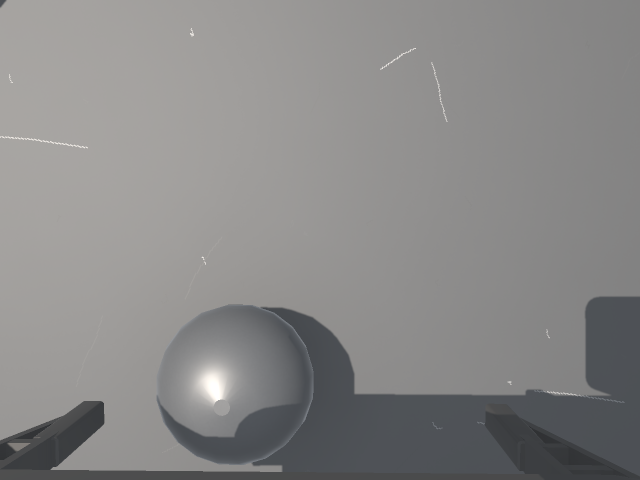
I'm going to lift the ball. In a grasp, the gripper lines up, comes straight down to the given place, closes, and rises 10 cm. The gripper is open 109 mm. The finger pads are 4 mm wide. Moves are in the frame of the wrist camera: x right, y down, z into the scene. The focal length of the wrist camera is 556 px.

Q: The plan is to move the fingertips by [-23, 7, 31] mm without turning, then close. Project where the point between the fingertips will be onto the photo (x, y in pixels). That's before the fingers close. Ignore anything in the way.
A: [231, 406]

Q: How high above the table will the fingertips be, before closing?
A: 28 mm

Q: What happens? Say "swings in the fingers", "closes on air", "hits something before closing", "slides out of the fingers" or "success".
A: success
